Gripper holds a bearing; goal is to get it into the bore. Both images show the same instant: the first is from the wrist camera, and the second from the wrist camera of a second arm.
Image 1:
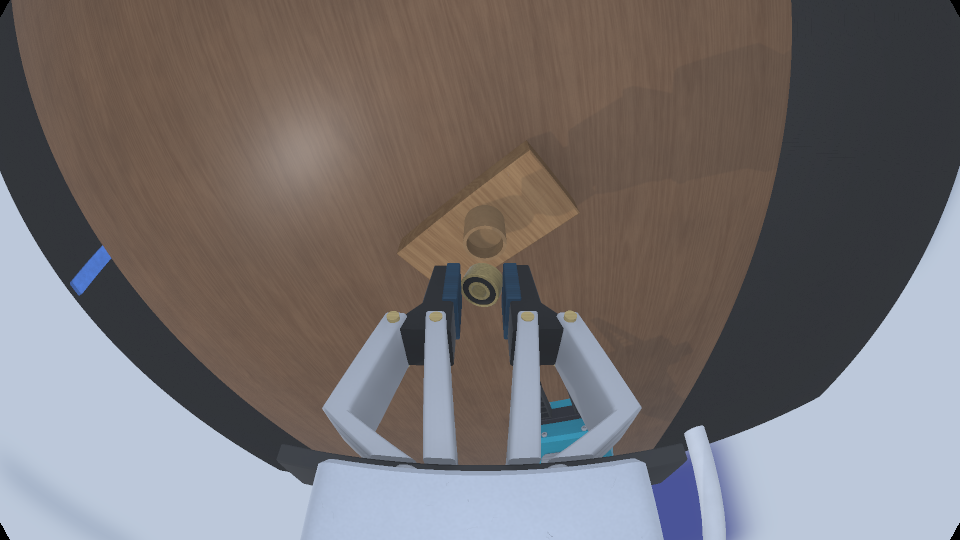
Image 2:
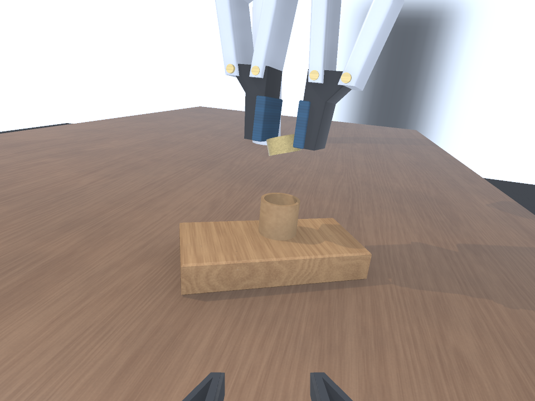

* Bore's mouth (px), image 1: (484, 243)
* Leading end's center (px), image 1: (485, 279)
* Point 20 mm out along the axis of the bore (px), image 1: (485, 269)
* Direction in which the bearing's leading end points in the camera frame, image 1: [0.32, -0.55, 0.77]
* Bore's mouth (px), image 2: (280, 199)
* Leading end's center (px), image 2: (285, 153)
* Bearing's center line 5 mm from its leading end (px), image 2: (283, 143)
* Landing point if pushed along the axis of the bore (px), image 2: (280, 199)
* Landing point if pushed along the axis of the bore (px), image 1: (484, 244)
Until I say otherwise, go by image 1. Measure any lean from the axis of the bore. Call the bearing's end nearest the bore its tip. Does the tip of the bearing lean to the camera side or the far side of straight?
It leans to the far side, by 6°.
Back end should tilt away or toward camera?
away
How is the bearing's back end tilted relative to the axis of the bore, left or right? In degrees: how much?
19 deg left
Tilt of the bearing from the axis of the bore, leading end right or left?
Right
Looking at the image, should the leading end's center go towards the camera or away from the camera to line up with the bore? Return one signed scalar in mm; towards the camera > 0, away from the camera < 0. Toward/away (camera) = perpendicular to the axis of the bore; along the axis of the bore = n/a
0.2
